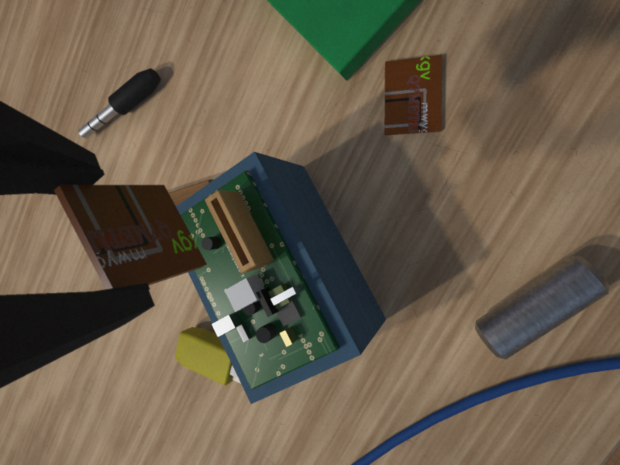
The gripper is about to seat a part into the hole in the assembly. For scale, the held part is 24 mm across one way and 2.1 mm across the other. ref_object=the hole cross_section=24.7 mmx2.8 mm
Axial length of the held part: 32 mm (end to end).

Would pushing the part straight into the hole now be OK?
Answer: Not yet. Swing the part's tail end 4° up in the image and 2° away from the camera, pivoting on its leading end. Move the part 2.4 mm down in the image and 3.4 mm away from the camera. Then push it straight in.
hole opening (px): (229, 231)
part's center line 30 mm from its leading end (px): (92, 240)
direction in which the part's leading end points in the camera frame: [0.30, -0.11, 0.95]
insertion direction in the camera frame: [0.34, -0.04, 0.94]
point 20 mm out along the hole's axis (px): (193, 234)
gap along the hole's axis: 28.8 mm
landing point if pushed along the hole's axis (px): (238, 223)
